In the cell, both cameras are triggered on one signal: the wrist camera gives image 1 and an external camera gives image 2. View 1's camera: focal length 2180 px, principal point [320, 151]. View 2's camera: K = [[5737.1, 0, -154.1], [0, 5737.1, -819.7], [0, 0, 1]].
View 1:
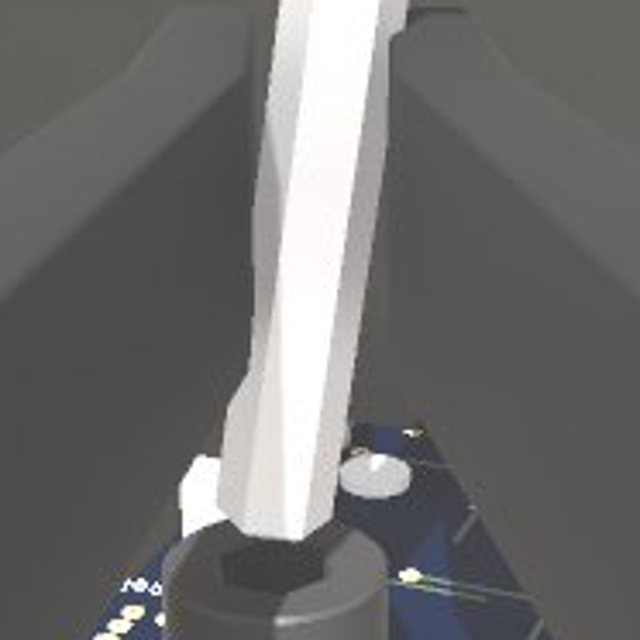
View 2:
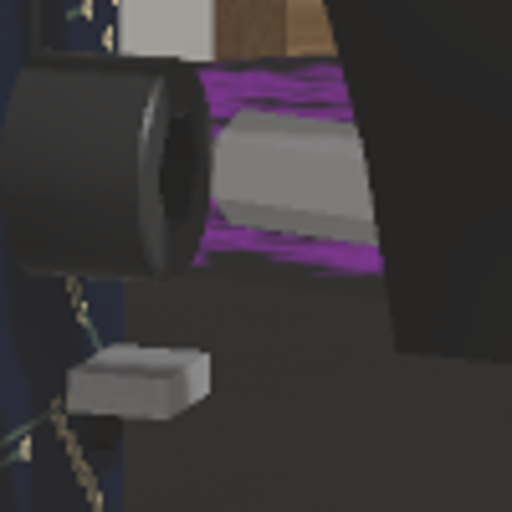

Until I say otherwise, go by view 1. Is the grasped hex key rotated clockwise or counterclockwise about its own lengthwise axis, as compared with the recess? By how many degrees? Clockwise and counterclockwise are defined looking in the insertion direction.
counterclockwise, 23°
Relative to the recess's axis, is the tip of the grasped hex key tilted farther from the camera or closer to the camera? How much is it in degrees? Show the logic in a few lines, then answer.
If it were straight, the grasped hex key would be seen about 63° from end-on
It's seen about 62° from end-on
Its rear end leans 63 - 62 = 1° closer to the camera, so its tip points farther from the camera
Answer: farther, 1°
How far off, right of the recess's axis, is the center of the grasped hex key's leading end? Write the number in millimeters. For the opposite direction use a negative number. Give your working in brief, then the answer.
Tip at [272, 517], recess at [274, 562]
Gap along the axis ≈ 4.3 mm
Pushed straight in, it lands at [273, 567]
Its miss has a component of 1.2 px left
Scale that way ≈ 12.99 px/mm
Offset = 1.2 / 12.99 = 0.1 mm
Answer: -0.1
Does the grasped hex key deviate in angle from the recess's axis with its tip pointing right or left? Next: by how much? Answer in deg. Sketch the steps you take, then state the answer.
Tip at [272, 517]
30 mm back along its center line: [323, 147]
If it were straight, that would be at [266, 142]
The difference has a component of 57.6 px right
At about 13.89 px/mm, that's 57.6 / 13.89 = 4.1 mm
Its rear end leans asin(4.1 / 30) = 8° that way, so its tip points left
Answer: left, 8°
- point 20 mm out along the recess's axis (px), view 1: [270, 322]
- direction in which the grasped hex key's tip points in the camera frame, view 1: [-0.13, 0.94, 0.32]
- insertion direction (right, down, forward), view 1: [0.01, 0.95, 0.31]
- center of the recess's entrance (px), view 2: [179, 170]
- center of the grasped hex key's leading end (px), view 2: [230, 165]
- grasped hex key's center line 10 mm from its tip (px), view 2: [346, 182]
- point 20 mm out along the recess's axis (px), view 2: [425, 187]
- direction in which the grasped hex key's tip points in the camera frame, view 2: [-0.86, -0.04, 0.50]
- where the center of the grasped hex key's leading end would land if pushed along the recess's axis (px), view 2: [178, 162]
